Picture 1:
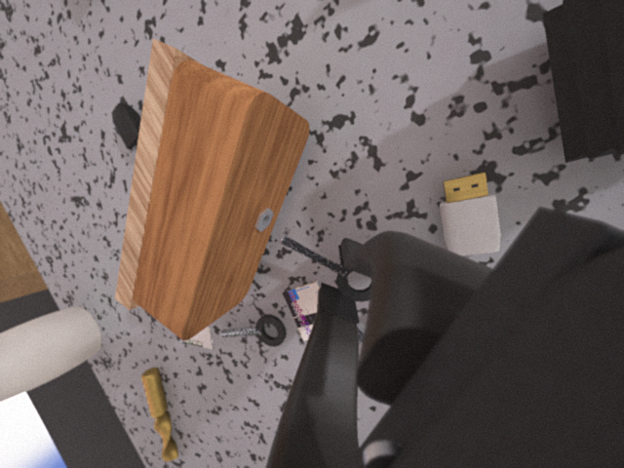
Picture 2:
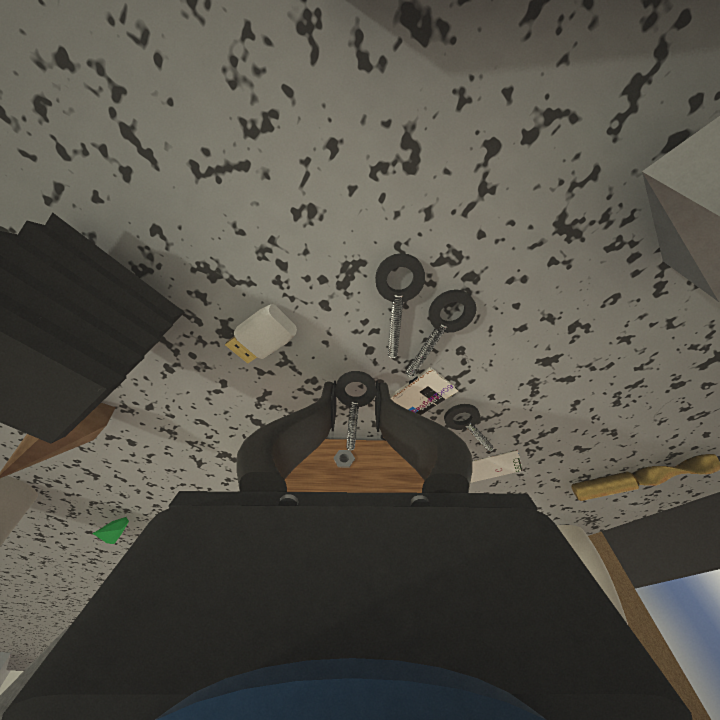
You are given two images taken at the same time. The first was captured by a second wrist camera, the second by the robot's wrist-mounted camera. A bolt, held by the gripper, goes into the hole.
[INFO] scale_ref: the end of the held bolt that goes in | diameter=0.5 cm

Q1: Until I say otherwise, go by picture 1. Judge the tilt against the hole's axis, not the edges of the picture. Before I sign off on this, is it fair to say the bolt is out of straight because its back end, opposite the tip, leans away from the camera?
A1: Yes
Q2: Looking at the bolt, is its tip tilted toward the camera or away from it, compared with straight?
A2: toward
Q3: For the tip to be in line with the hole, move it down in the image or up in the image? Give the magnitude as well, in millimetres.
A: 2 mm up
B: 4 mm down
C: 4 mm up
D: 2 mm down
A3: C
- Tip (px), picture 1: [282, 239]
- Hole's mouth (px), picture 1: [265, 220]
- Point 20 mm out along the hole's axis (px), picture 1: [300, 240]
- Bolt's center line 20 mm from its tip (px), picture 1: [319, 259]
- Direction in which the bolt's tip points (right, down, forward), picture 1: [-0.88, -0.47, 0.06]
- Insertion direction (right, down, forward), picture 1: [-0.85, -0.48, 0.22]
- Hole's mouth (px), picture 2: [344, 458]
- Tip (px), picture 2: [350, 447]
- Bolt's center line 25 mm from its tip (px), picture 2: [353, 413]
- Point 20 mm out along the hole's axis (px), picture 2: [344, 437]
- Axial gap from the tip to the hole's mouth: 12 mm
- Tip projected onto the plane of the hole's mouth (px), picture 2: [349, 459]
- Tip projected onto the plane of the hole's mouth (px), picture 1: [262, 227]
